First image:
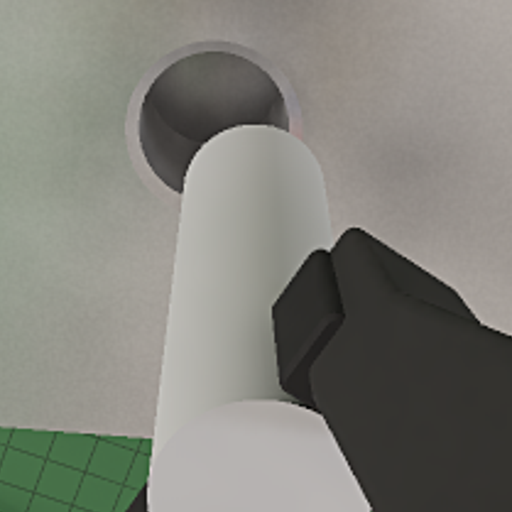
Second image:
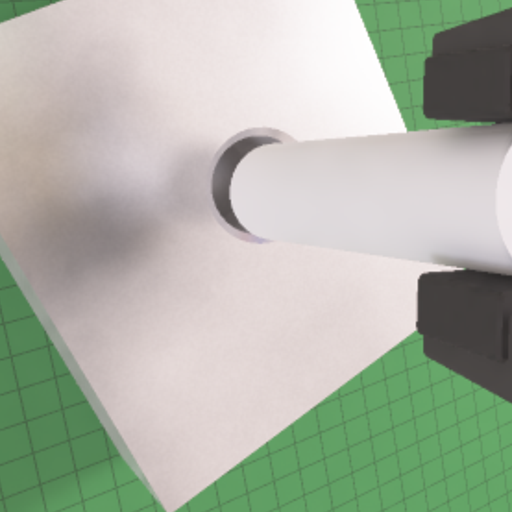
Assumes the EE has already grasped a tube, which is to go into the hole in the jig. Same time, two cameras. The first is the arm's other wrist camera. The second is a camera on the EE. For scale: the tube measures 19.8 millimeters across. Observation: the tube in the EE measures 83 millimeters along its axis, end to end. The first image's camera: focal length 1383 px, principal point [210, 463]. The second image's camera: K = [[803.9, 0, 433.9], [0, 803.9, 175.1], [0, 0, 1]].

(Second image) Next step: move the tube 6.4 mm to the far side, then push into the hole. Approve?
No. Swing the tube's back end 2.5 deg toward the bottom of the picture, pivoting on its tip. Then make that move, and slide it straight in.
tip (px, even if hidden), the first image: [254, 191]
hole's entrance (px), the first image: [214, 131]
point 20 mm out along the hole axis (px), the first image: [214, 167]
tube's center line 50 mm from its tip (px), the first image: [256, 340]
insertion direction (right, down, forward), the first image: [0.00, -0.46, 0.89]
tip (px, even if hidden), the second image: [274, 191]
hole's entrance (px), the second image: [263, 185]
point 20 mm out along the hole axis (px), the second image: [301, 190]
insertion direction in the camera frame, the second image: [-0.58, -0.04, 0.81]
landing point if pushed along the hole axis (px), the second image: [236, 186]
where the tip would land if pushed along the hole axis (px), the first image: [250, 153]
